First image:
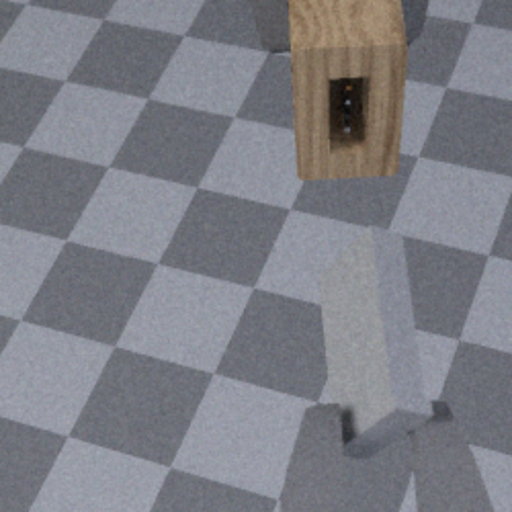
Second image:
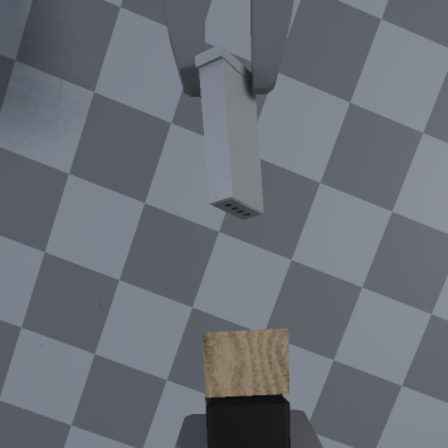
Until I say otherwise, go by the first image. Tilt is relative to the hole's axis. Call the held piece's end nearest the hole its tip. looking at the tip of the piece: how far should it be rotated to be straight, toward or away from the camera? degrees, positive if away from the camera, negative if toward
+6.4°
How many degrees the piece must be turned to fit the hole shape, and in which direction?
31.4° counterclockwise
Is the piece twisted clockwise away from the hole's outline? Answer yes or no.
Yes
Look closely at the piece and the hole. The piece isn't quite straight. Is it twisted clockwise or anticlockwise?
clockwise
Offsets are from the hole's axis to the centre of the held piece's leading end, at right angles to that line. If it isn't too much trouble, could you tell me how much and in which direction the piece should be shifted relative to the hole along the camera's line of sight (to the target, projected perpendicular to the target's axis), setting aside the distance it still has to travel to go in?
2.2 mm toward the camera
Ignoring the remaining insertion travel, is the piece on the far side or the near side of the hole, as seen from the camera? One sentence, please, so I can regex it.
It is on the far side.
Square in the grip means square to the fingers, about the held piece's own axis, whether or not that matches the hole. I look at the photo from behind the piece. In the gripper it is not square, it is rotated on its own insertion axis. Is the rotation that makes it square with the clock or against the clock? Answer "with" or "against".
against
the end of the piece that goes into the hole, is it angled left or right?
left
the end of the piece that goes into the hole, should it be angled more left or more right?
right
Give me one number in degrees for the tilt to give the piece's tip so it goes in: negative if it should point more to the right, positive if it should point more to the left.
-1.5°
